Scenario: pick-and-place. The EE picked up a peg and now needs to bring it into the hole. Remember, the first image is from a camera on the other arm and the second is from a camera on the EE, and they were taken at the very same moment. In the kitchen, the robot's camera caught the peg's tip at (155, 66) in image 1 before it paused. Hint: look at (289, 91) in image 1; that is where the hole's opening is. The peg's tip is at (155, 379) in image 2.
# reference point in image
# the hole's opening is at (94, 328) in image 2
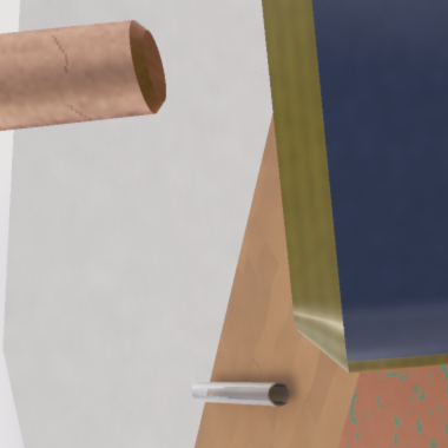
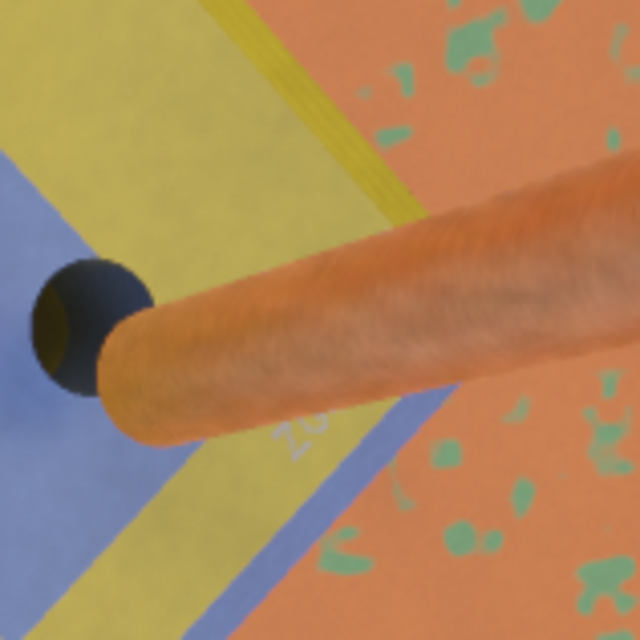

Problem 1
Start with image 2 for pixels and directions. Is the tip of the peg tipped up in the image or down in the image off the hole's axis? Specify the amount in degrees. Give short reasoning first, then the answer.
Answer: Tip at (155, 379)
20 mm back along its center line: (436, 302)
If it were straight, that would be at (431, 382)
The difference has a component of 79.6 px up in the image
At about 41.32 px/mm, that's 79.6 / 41.32 = 1.9 mm
Its back end leans asin(1.9 / 20) = 5° that way, so its tip points down in the image
So: 5 degrees down

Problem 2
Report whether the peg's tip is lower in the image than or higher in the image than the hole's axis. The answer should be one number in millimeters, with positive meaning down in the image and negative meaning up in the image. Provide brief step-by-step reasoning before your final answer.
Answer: Tip at (155, 379), hole at (94, 328)
Gap along the axis ≈ 5.7 mm
Pushed straight in, it lands at (93, 379)
Its miss has a component of 51.1 px down in the image
Scale that way ≈ 32.44 px/mm
Offset = 51.1 / 32.44 = 1.6 mm
So: 1.6

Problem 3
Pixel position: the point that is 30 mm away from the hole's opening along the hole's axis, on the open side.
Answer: (508, 314)

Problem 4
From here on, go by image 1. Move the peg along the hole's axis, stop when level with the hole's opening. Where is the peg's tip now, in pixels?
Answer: (284, 62)

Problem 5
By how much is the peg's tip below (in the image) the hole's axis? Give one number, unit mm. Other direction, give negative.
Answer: -1.3

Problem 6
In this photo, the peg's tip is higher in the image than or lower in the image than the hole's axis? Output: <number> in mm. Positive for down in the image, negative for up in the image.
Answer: -1.3

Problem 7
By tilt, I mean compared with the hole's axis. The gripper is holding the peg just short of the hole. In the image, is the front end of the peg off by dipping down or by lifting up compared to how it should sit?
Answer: up

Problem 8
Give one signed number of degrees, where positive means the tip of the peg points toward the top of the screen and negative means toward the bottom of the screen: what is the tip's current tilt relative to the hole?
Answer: 4
